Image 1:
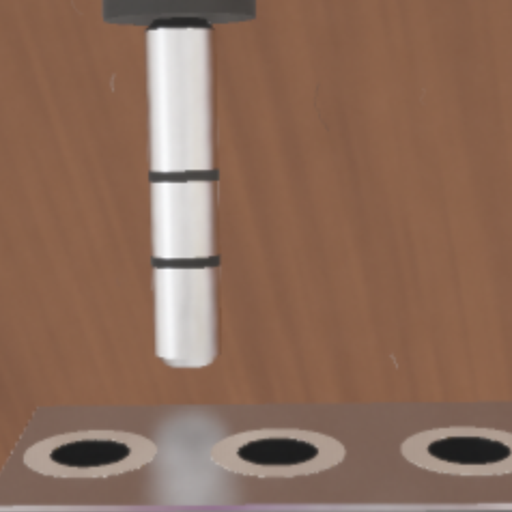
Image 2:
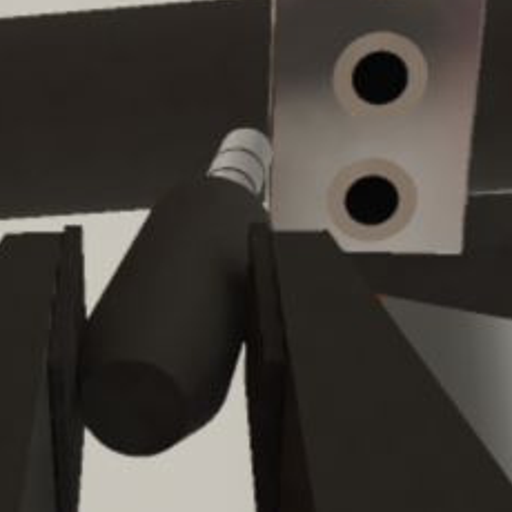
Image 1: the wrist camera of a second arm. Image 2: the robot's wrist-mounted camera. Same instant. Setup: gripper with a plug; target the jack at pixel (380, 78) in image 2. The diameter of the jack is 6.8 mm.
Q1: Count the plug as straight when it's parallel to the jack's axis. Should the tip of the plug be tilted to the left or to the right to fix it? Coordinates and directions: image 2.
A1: The tip should be tilted to the left.
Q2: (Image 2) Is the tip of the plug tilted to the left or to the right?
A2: The tip is tilted to the right.
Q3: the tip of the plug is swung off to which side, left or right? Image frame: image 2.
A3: right
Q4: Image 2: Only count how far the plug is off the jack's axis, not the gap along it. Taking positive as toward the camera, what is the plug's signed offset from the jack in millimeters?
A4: -6.0 mm
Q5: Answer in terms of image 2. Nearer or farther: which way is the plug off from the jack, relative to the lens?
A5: Farther
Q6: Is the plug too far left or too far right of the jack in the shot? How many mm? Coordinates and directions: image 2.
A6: Left, 16.9 mm
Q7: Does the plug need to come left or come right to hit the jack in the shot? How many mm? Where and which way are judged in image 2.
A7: Right, 16.9 mm
